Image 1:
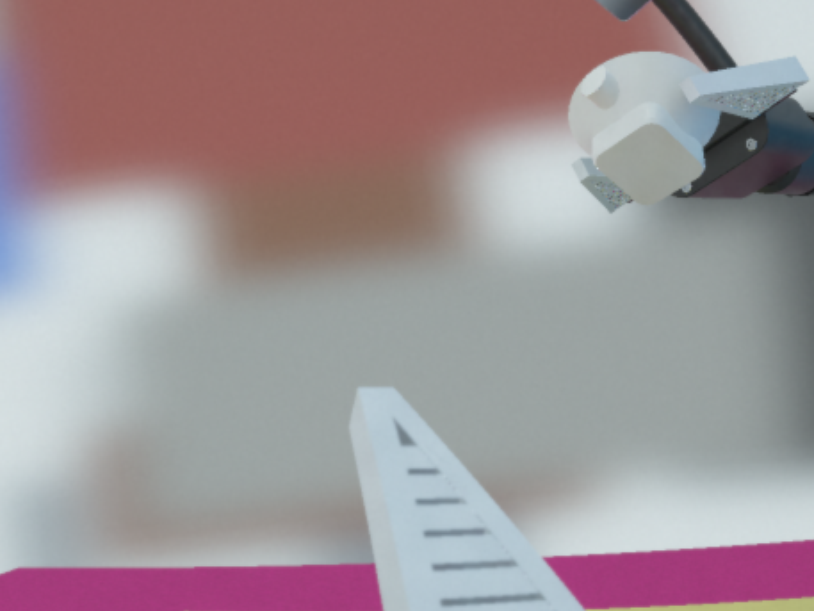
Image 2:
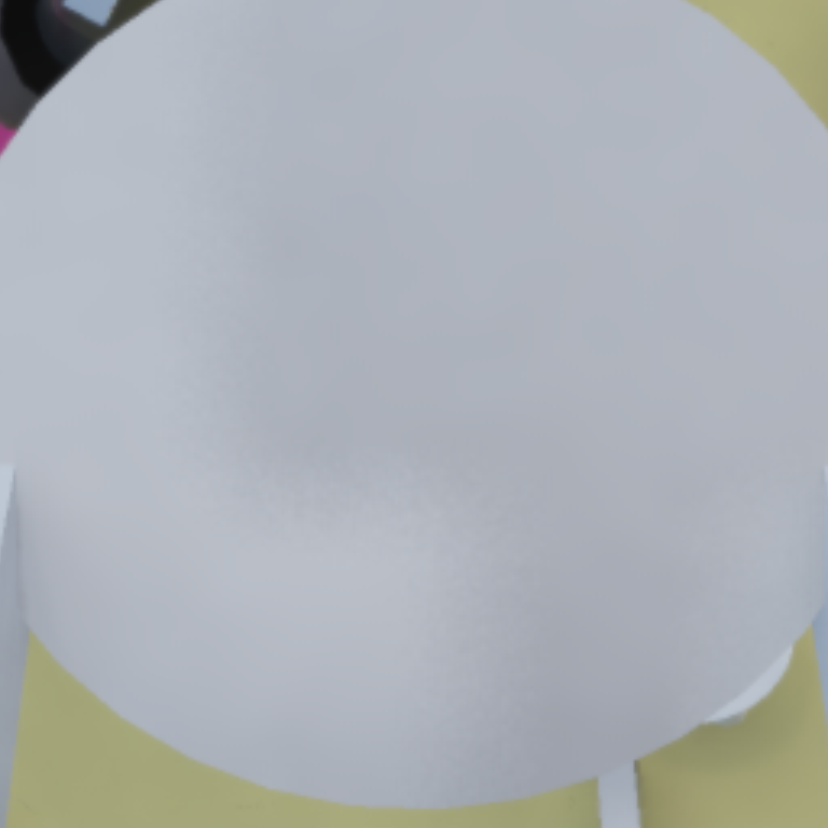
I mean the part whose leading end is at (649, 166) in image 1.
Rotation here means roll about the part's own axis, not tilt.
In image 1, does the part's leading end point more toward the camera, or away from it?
toward
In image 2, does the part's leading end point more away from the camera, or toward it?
away
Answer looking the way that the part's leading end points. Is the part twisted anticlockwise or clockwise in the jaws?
anticlockwise
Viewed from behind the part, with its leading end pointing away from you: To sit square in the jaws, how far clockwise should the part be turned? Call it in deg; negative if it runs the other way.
2
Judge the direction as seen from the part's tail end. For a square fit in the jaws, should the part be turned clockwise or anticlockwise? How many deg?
clockwise, 2°
